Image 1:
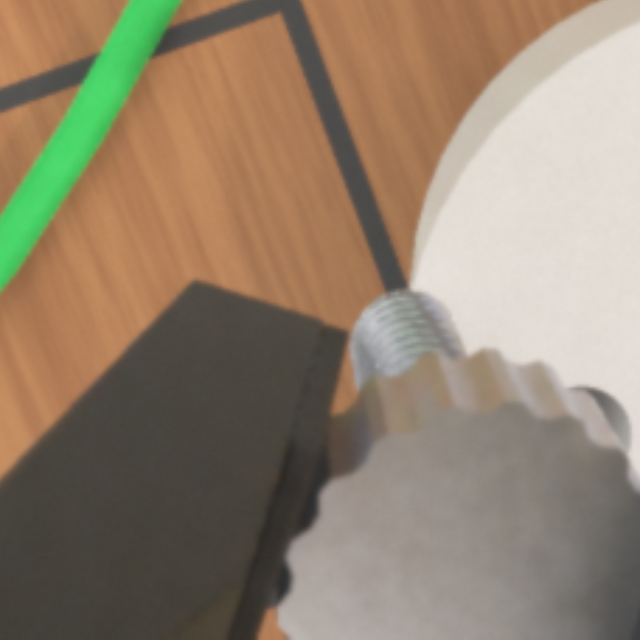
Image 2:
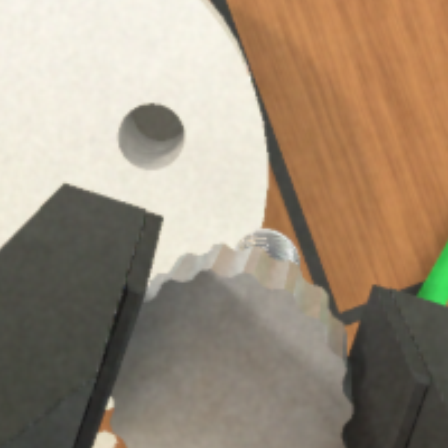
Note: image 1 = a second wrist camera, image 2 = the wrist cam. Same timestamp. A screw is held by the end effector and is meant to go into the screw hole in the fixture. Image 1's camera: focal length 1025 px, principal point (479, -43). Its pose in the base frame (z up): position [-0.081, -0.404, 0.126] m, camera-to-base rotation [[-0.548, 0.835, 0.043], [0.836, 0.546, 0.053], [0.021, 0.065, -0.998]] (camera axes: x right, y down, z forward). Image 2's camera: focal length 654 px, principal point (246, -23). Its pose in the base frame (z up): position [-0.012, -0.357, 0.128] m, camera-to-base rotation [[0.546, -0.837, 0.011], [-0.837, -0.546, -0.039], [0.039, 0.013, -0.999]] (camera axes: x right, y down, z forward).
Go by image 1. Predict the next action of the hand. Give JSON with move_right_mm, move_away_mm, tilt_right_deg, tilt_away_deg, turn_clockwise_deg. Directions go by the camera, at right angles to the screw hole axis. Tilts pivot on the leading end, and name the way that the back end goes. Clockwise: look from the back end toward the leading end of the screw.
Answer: {"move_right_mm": 16.5, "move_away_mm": 16.8, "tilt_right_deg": -11, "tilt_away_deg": -3, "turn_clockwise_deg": 0}
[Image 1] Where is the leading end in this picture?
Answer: (403, 338)
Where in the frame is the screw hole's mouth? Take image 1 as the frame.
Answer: (580, 436)
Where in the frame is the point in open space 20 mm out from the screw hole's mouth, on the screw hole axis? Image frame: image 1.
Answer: (609, 562)
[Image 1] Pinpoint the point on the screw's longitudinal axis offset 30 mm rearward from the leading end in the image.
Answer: (469, 561)
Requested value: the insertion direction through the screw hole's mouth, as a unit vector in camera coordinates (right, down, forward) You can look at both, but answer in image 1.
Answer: [-0.02, -0.06, 1.00]
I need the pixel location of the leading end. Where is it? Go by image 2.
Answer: (266, 261)
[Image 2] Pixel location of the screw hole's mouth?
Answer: (151, 136)
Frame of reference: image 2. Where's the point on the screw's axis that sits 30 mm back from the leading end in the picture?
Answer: (229, 382)
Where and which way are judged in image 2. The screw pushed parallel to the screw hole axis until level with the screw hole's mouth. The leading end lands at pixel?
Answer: (262, 231)
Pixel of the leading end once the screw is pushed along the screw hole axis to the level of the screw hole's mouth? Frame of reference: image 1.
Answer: (409, 291)
